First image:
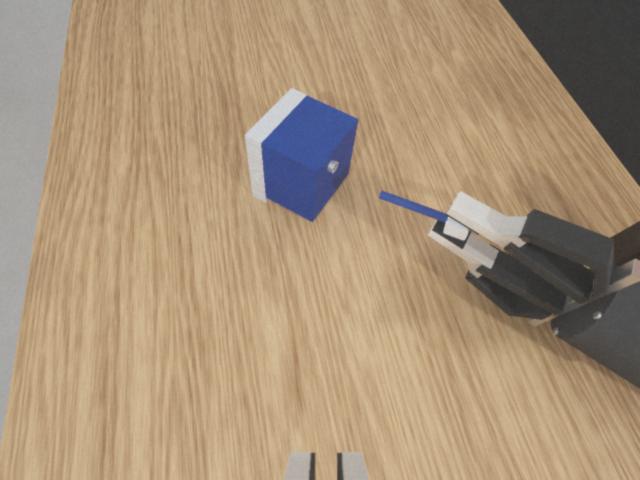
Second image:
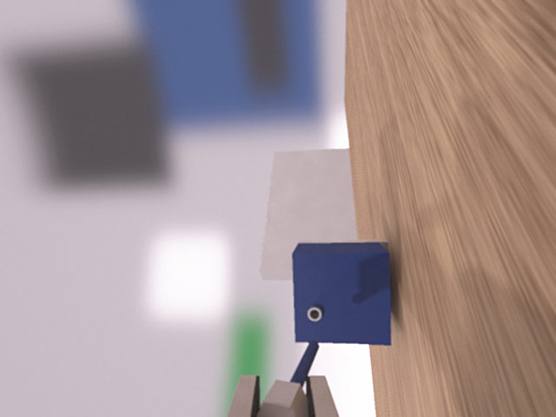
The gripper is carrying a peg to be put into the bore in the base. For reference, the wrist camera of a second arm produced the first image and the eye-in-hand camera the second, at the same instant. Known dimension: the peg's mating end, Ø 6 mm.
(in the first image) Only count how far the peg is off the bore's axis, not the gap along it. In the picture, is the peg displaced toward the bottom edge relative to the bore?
Yes

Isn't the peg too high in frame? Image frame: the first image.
No

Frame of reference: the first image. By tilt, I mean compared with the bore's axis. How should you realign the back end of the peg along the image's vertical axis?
Tilt it down

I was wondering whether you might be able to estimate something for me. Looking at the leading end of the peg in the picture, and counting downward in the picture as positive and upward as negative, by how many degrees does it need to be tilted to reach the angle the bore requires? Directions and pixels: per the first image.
-6.2°

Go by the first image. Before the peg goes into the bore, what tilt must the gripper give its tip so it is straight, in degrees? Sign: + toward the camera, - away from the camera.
+6.9°
